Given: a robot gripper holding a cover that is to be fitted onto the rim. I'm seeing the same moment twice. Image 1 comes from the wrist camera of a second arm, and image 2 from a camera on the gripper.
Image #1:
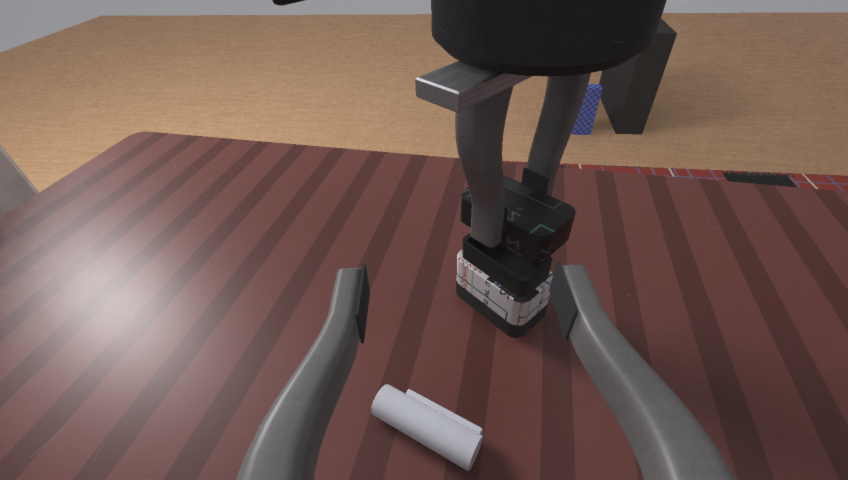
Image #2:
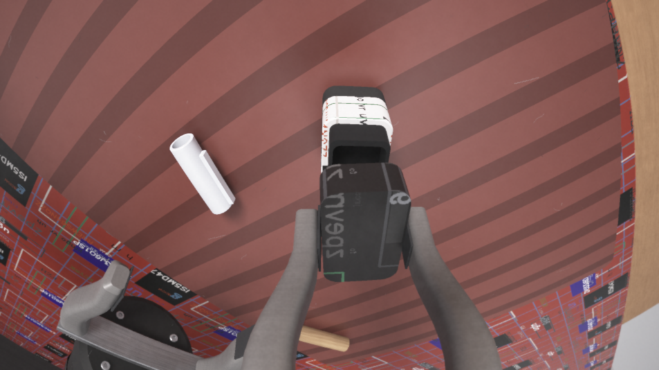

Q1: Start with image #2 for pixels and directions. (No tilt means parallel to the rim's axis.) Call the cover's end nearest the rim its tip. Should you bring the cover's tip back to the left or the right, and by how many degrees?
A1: The right, 2°
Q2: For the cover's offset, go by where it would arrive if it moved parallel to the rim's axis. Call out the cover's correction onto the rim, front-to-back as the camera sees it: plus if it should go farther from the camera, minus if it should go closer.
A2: -1.8 mm
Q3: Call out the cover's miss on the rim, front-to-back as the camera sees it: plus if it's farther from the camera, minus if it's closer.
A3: +1.8 mm
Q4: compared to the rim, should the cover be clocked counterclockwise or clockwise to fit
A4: clockwise
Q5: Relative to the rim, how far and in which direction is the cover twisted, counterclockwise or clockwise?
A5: It's twisted 3° counterclockwise.
